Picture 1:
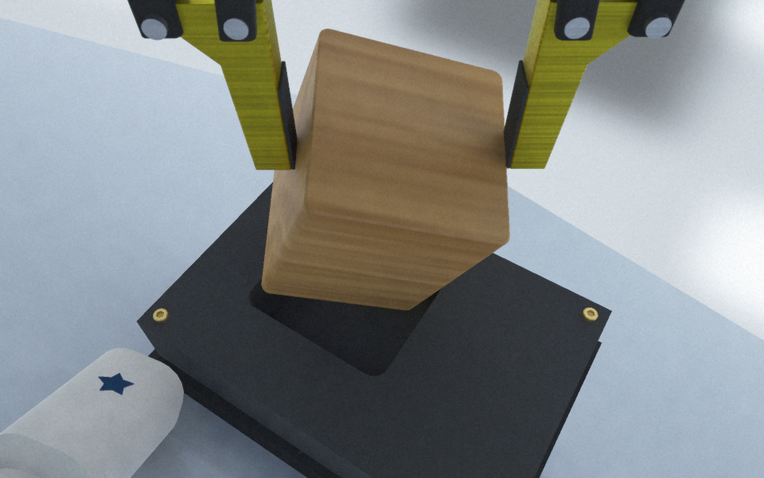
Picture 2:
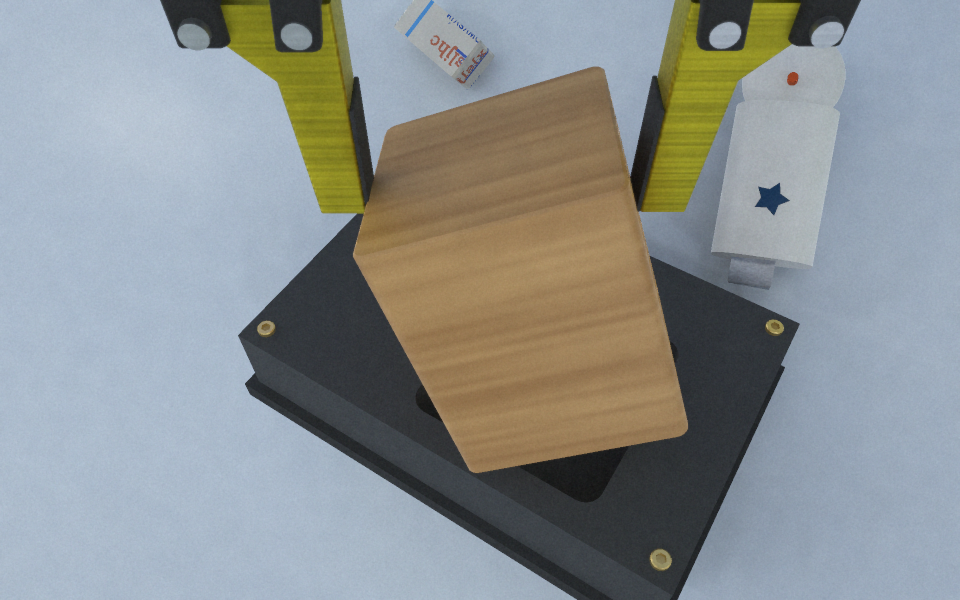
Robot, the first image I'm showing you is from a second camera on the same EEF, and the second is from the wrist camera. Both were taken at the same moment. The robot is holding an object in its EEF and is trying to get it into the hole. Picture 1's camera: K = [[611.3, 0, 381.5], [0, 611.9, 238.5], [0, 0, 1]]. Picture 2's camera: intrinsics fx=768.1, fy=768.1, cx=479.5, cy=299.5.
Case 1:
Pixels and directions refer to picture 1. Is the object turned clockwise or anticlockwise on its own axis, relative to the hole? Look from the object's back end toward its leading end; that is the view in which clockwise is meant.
anticlockwise
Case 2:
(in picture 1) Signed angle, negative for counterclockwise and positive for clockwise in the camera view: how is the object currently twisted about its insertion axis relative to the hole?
-33°
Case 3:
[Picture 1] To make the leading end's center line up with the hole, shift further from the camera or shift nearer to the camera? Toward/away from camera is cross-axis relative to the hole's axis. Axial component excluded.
nearer
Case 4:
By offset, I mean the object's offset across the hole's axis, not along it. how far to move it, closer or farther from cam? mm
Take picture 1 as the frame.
closer, 9.3 mm
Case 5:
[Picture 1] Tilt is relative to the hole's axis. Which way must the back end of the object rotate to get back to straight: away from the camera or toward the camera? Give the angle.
Away from the camera, 16°
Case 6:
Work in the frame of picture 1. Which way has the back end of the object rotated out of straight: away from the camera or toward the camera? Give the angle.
Toward the camera, 16°
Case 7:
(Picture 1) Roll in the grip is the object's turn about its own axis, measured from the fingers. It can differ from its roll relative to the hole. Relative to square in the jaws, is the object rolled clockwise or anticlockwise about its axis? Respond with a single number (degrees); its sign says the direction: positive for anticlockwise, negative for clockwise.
-2
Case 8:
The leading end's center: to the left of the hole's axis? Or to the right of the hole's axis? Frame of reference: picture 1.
left
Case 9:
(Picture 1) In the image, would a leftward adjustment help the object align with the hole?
No
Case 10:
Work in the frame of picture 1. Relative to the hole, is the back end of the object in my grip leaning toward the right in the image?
Yes
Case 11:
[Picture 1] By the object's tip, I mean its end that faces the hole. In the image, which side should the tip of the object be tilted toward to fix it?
Right
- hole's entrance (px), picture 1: (354, 278)
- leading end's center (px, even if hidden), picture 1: (344, 229)
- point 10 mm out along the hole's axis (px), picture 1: (353, 262)
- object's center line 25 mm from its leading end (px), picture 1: (367, 198)
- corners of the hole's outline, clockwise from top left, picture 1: (335, 195), (461, 258), (378, 381), (242, 300)
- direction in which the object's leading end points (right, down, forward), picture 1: [-0.32, 0.35, 0.88]
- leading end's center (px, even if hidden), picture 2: (569, 375)
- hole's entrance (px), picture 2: (549, 374)
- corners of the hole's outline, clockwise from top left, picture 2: (514, 265), (684, 347), (593, 510), (407, 402)
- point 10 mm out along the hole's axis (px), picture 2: (552, 353)
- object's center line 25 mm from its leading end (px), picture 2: (540, 297)
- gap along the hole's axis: 15.1 mm
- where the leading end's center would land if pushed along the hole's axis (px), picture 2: (563, 405)
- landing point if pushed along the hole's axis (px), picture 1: (346, 256)
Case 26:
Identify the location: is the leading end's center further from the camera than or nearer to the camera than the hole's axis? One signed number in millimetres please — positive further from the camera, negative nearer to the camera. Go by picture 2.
-8.2
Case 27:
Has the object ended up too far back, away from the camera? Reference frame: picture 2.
No
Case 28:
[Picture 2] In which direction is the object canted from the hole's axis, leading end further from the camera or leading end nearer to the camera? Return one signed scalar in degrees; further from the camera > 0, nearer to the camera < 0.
-10
